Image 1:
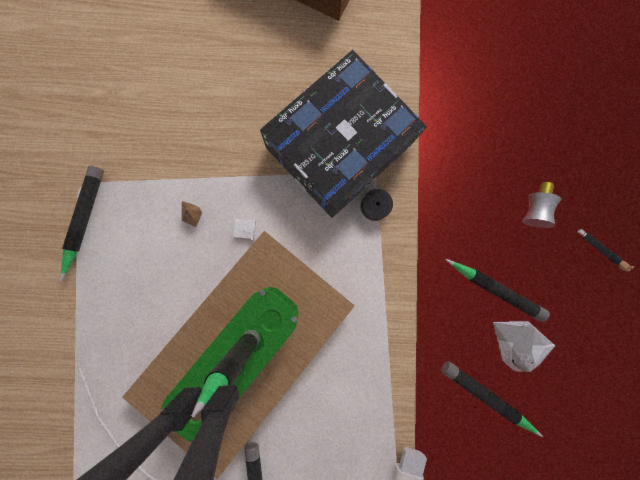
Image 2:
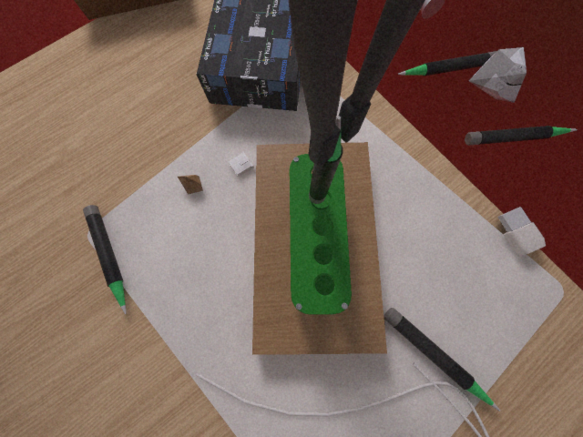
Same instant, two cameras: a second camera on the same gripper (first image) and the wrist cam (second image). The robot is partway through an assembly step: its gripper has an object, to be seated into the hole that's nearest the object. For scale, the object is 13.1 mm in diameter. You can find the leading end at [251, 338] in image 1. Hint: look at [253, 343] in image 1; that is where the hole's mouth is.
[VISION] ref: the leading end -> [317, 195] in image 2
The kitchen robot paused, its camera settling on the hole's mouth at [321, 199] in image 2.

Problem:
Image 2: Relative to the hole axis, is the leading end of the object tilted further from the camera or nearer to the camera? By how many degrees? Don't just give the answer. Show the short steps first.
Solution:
If it were straight, the object would be seen about 20° from end-on
It's seen about 16° from end-on
Its tail end leans 20 - 16 = 4° nearer to the camera, so its leading end points further from the camera
So: Further, 4°
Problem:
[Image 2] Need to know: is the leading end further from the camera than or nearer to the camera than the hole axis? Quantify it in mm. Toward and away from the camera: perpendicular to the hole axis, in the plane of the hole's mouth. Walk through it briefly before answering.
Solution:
Image 2: leading end at [317, 195], hole at [321, 199]
Image 1: leading end at [251, 338], hole at [253, 343]
Let g be the gap along the axis, d the offset away from image 2's camera, and s the offset to the right in image 2
s ≈ -3.7 mm
In image 2 it looks 1.6 mm out along the axis: 0.33 g + 0.94 d + 0.02 s = 1.6
In image 1 it looks -2.3 mm out along the axis: 0.27 g - 0.92 d + 0.29 s = -2.3
Solving: g = 0.7 mm, d = 1.5 mm
So: Further, 1.5 mm
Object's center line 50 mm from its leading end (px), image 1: [234, 361]
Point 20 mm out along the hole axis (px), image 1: [248, 349]
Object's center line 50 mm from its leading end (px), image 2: [323, 173]
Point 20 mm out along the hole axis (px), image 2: [323, 189]
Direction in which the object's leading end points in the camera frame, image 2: [0.01, 0.19, 0.98]
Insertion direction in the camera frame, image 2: [0.02, 0.26, 0.97]
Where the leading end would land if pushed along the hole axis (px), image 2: [317, 196]
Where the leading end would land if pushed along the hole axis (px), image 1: [251, 337]
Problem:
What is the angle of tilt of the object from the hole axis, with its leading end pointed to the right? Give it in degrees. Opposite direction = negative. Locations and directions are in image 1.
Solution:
2
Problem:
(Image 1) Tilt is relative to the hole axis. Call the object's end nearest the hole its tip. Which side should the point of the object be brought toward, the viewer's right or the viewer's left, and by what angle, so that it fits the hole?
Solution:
The viewer's left, 2°
